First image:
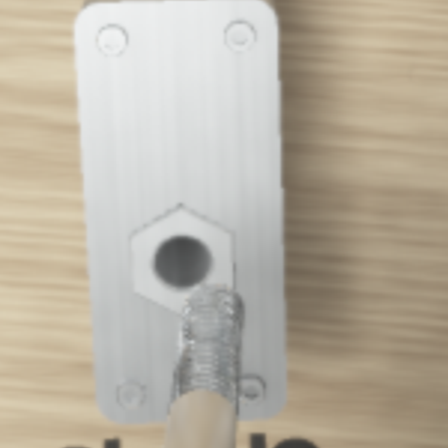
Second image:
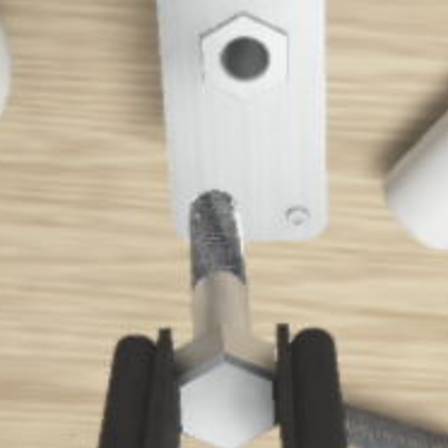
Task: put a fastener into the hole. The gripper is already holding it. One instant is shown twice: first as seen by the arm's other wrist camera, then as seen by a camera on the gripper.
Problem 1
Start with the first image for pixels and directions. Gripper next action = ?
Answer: Tilt the fastener's tail end 3° to the right and 5° nearer to the camera, pivoting on its tip. Move the fastener 5 mm to the left and 9 mm further from the camera. Then push it straight in.
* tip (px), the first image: x=214, y=309
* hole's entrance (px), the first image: x=182, y=263
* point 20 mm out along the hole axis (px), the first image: x=179, y=320
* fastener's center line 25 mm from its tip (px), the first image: x=202, y=423
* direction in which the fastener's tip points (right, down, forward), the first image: [0.07, -0.32, 0.95]
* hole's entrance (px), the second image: x=245, y=59
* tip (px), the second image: x=214, y=211
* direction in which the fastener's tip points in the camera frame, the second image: [-0.05, -0.31, 0.95]
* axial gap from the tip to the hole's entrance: 35 mm
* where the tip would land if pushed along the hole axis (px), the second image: x=218, y=101
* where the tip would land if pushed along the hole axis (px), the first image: x=215, y=209
